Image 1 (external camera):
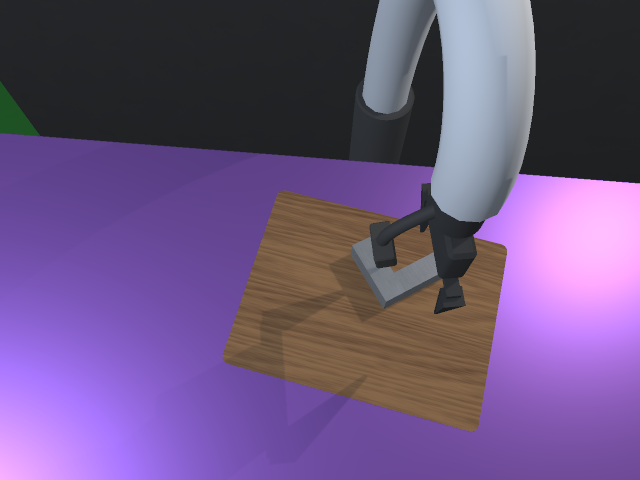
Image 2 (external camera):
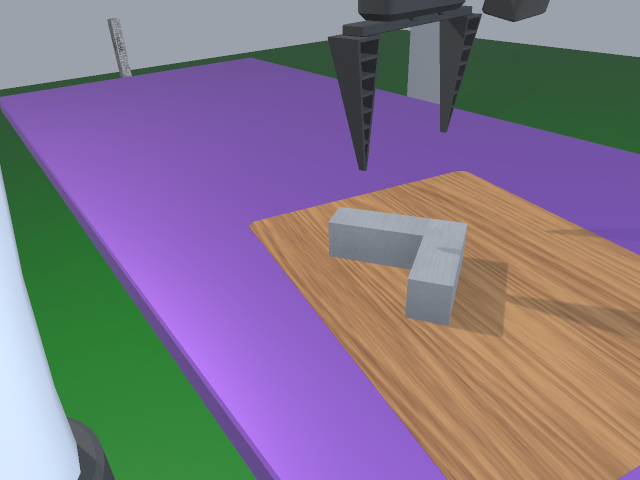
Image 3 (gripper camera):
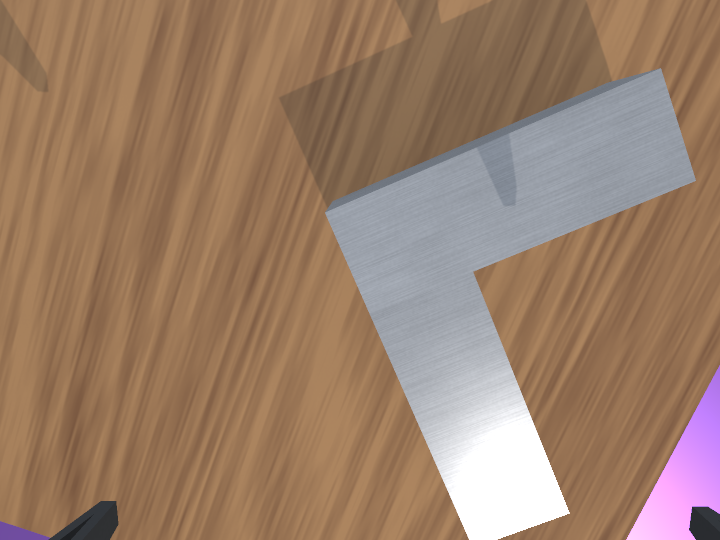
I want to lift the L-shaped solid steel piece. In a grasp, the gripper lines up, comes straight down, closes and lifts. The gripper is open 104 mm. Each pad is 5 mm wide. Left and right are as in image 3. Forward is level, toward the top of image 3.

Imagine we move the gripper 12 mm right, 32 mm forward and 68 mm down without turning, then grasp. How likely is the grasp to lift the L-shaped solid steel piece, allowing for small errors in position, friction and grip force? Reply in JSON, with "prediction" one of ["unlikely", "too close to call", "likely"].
{"prediction": "too close to call"}
